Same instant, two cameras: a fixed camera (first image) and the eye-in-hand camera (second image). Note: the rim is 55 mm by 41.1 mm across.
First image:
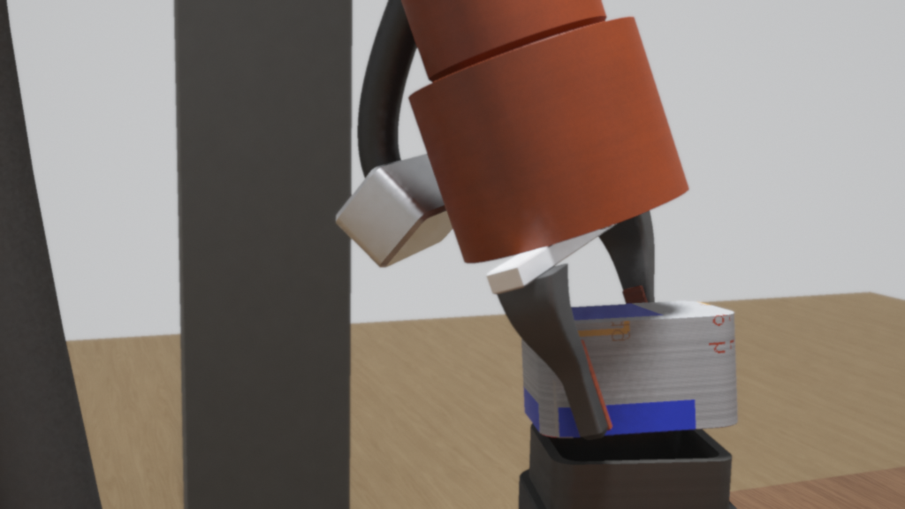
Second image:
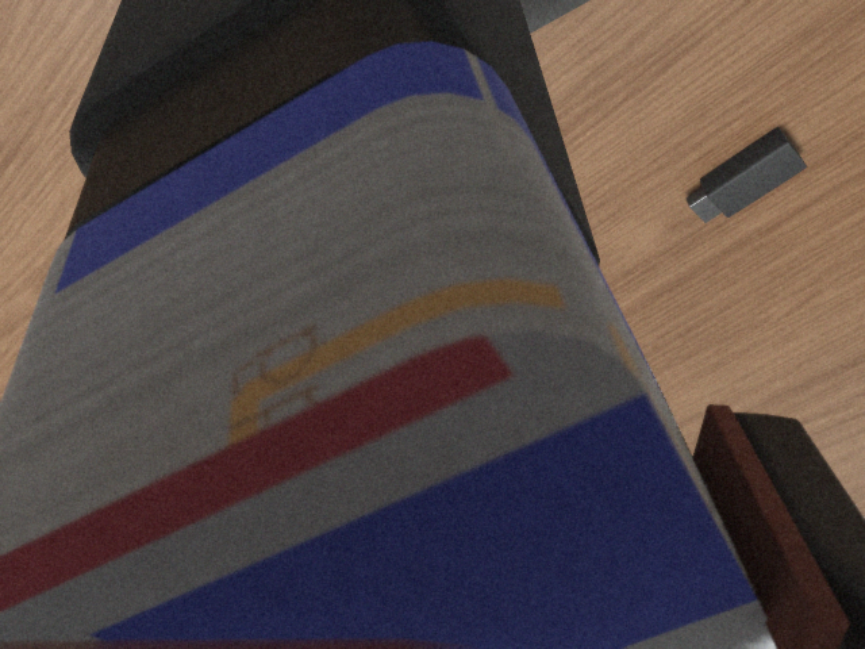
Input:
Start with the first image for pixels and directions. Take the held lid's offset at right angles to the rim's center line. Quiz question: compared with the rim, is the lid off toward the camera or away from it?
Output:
Away from it
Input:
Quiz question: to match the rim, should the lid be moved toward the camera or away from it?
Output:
Toward it
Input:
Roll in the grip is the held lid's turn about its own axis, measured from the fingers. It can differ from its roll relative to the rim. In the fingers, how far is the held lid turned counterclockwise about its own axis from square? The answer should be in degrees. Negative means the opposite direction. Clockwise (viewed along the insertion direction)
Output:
32
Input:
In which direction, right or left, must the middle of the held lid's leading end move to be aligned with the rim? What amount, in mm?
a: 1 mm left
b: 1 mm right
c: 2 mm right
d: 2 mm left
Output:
b
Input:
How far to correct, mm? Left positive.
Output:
-1 mm
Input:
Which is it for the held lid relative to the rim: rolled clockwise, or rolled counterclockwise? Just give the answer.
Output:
Clockwise
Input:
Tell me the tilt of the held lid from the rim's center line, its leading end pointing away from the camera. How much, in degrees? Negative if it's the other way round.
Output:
-5
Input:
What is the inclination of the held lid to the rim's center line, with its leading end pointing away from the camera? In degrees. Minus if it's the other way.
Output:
-5
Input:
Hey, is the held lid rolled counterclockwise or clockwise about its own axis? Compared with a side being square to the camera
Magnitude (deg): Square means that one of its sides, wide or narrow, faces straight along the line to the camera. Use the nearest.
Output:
Counterclockwise, 14°
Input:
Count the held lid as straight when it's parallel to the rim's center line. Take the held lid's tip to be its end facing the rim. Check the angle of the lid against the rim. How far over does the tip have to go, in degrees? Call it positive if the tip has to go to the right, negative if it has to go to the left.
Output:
-5°
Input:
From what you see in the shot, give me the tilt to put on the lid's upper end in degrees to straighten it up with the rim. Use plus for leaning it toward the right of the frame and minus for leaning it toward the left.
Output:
5°
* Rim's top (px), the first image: [627, 439]
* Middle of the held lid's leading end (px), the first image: [626, 416]
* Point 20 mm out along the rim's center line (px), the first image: [630, 376]
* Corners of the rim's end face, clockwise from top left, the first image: [527, 420], [689, 417], [739, 460], [555, 465]
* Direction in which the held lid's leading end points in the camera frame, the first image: [0.05, 1.00, 0.05]
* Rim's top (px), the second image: [365, 322]
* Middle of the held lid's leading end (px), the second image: [397, 355]
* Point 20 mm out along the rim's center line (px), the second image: [368, 477]
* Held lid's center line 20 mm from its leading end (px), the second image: [420, 515]
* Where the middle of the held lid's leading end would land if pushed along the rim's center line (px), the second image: [395, 312]
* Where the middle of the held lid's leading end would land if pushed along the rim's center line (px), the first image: [625, 435]
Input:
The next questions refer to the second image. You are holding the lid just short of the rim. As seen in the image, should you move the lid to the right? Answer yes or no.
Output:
No
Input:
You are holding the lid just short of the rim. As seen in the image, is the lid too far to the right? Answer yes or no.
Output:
Yes
